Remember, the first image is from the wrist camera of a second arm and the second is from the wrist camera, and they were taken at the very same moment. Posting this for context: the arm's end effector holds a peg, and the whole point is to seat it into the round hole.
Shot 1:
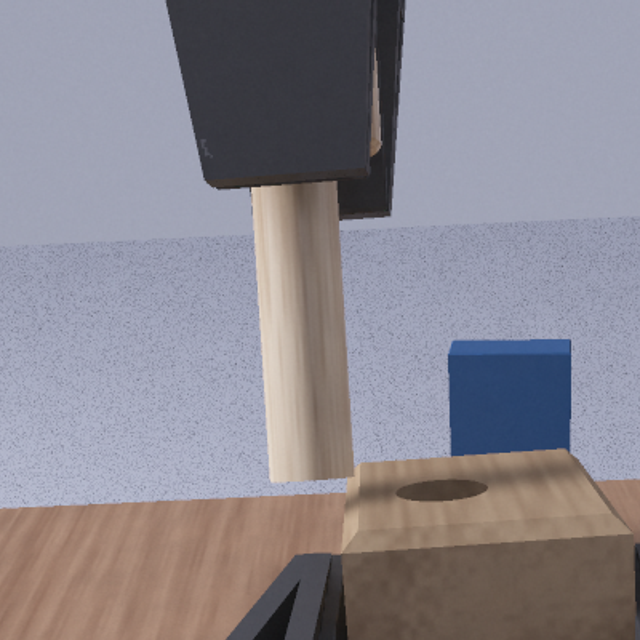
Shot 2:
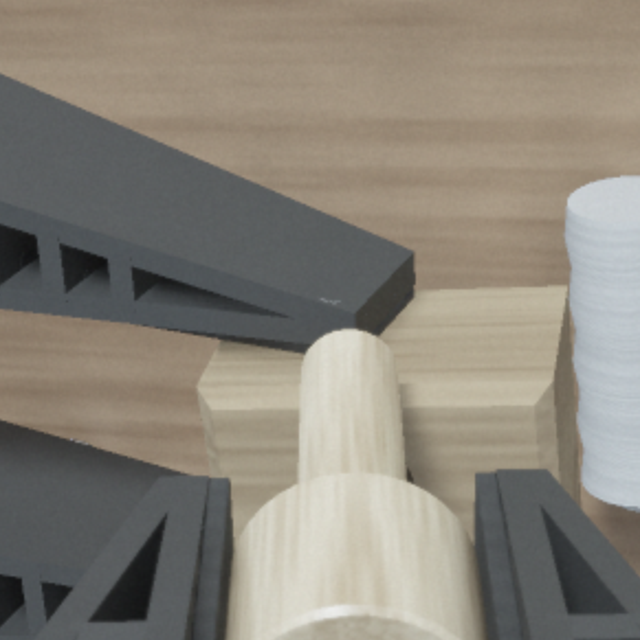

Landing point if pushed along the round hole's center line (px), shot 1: (314, 498)
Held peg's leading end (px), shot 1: (312, 479)
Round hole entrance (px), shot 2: (364, 486)
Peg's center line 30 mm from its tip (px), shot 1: (295, 207)
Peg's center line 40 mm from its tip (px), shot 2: (355, 606)
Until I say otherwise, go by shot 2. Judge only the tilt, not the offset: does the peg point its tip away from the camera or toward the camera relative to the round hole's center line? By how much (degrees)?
Away, 3.5 degrees
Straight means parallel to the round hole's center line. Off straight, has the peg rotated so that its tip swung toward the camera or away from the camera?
Away from the camera
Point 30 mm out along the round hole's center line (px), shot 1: (424, 215)
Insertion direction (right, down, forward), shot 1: [0.07, 0.97, 0.22]
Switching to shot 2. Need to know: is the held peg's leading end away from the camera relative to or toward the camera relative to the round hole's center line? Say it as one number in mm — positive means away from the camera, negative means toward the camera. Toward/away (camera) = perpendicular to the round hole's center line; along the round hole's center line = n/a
-13.3
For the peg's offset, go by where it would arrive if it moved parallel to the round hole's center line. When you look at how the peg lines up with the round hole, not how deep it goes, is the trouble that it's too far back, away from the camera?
No
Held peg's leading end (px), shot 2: (349, 373)
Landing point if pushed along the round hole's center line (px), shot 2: (353, 362)
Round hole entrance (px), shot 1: (441, 490)
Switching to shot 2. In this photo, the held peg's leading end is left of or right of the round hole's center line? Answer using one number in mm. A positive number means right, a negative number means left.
-5.1
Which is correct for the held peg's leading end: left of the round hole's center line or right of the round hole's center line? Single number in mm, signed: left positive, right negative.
+5.1
